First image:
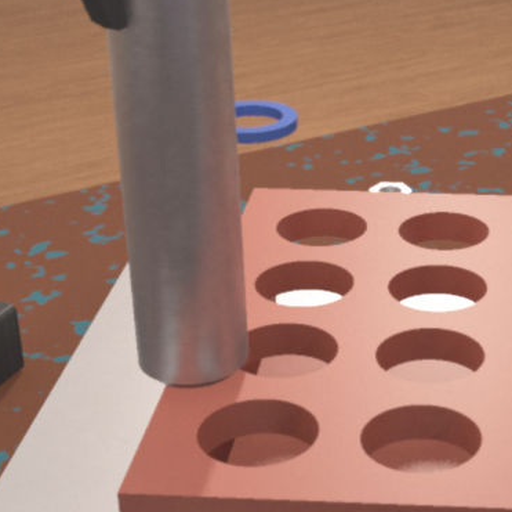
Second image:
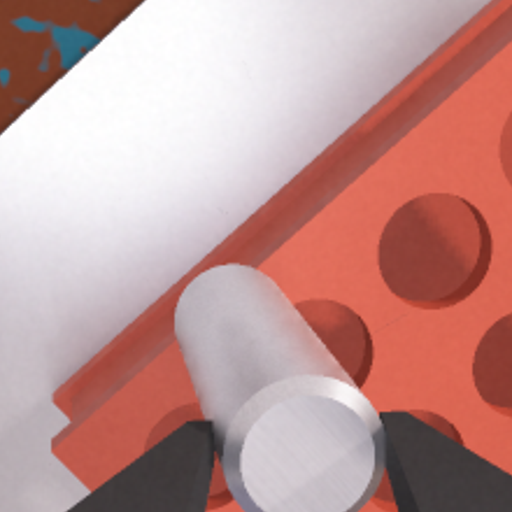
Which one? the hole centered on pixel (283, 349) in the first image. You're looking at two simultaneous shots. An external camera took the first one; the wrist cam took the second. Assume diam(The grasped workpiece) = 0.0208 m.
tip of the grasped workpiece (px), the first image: [194, 365]
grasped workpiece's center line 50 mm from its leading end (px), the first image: [175, 118]
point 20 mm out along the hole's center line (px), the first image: [279, 257]
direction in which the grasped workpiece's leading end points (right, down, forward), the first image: [-0.01, 0.91, 0.42]
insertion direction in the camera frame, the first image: [-0.01, 0.91, 0.42]
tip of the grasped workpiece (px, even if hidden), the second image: [230, 319]
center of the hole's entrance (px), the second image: [316, 355]
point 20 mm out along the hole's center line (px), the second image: [337, 383]
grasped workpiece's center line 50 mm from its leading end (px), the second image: [269, 390]
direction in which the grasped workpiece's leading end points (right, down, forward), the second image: [-0.13, -0.30, 0.95]
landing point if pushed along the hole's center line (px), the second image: [230, 319]
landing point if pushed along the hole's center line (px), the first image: [194, 365]

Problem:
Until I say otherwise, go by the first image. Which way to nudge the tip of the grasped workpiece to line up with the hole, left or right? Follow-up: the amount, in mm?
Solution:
right, 17.2 mm

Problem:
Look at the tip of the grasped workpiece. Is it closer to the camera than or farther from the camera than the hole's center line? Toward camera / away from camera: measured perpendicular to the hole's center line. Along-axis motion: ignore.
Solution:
closer

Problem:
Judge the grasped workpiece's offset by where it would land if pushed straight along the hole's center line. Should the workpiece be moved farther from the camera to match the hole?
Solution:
Yes
